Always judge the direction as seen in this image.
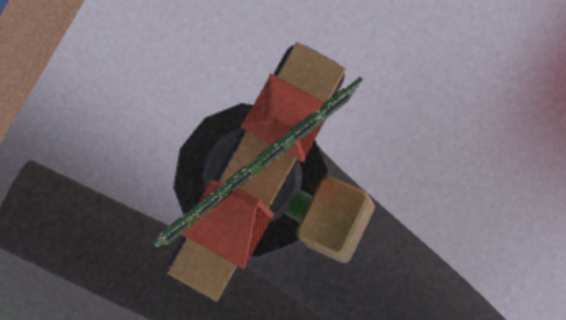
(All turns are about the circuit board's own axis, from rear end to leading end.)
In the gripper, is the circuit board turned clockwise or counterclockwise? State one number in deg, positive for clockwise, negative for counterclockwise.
23
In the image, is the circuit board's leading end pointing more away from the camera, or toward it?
toward
